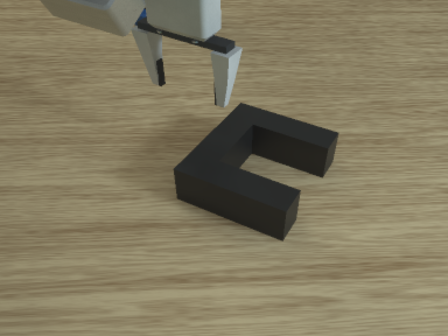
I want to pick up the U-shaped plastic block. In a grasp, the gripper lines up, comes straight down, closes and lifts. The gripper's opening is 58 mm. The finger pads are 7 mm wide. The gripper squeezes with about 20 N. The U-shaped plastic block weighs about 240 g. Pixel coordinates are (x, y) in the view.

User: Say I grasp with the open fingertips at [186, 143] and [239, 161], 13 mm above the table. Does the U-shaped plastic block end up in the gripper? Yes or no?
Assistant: Yes
